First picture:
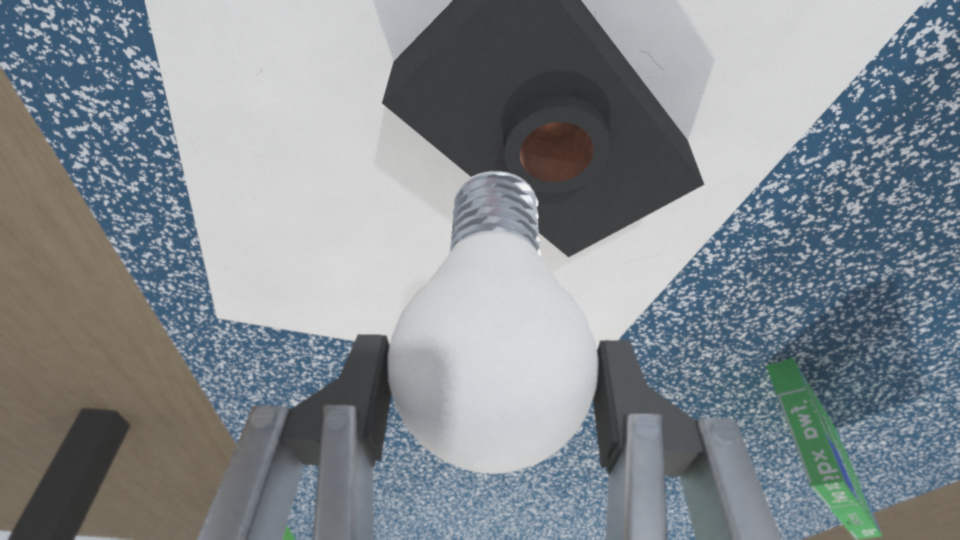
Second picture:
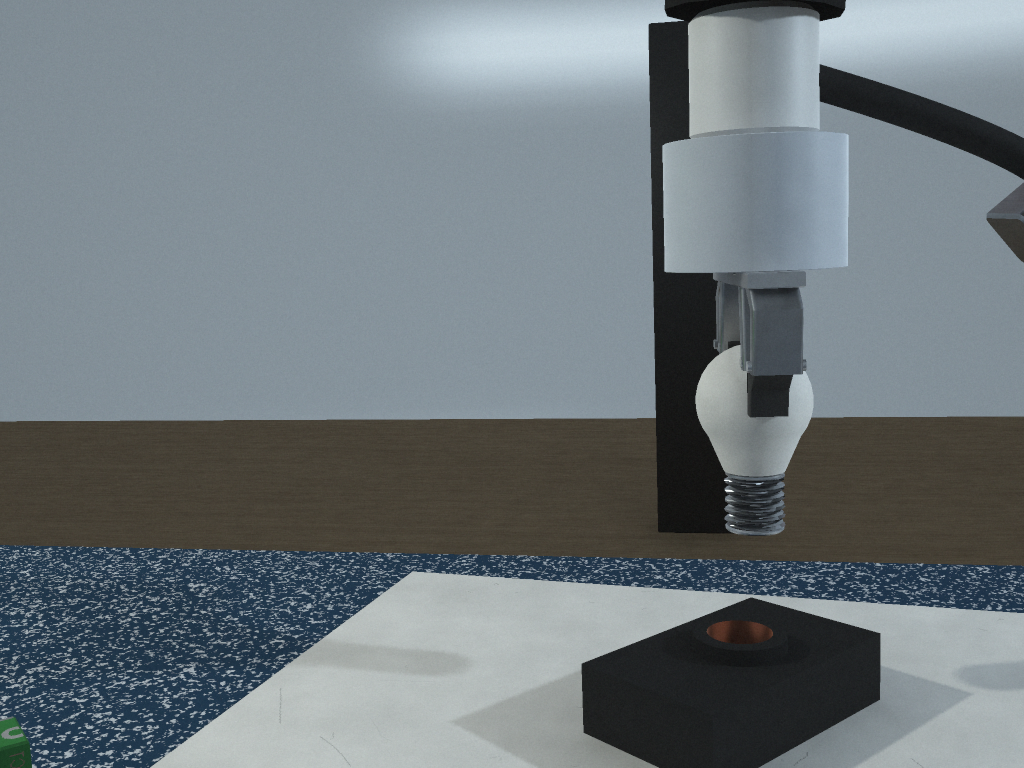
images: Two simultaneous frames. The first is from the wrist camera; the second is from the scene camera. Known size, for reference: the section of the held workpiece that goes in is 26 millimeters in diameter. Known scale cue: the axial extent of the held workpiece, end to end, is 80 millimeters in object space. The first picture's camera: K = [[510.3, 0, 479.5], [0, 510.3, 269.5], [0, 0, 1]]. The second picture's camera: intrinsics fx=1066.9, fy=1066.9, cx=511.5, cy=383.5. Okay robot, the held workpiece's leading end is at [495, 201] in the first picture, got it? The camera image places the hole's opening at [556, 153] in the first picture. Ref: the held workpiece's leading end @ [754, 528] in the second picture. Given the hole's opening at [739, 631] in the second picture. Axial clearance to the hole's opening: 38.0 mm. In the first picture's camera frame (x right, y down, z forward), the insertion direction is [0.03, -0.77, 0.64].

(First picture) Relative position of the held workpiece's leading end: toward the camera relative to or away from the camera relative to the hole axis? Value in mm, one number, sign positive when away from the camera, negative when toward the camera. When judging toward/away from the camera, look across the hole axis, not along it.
-12.5

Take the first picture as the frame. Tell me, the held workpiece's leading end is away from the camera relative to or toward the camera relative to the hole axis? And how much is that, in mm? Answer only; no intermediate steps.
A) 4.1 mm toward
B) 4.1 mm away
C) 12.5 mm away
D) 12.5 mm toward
D

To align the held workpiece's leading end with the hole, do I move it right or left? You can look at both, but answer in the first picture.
right

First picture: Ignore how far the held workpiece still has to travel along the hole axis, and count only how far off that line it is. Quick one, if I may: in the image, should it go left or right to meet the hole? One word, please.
right

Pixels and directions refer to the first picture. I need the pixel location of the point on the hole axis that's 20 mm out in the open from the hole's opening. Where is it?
[560, 189]

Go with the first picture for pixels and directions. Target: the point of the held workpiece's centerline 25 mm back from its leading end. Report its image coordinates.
[494, 263]

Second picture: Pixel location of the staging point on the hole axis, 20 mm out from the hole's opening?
[739, 585]

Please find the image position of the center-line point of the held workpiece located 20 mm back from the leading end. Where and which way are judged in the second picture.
[754, 483]

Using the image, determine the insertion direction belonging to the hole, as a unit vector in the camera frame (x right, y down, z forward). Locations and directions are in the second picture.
[0.04, 0.99, 0.13]

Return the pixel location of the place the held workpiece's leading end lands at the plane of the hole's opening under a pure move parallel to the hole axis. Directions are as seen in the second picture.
[755, 613]

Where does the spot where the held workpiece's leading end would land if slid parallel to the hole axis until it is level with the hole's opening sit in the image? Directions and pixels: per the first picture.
[497, 129]
